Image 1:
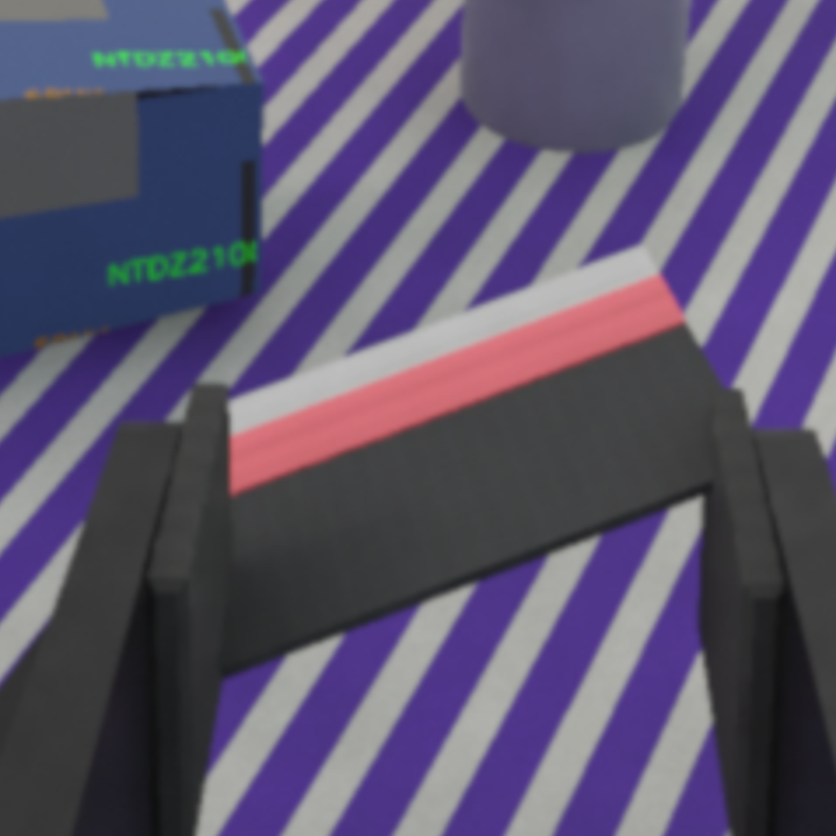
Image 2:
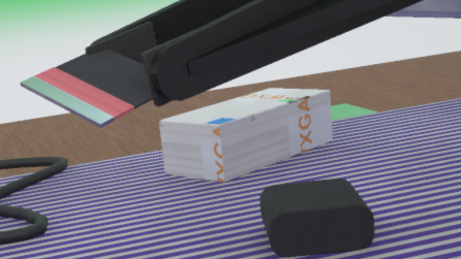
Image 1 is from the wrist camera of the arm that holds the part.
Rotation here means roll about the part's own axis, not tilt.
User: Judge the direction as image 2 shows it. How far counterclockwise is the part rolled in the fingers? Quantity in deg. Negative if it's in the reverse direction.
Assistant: -19
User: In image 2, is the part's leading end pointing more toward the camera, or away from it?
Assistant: toward
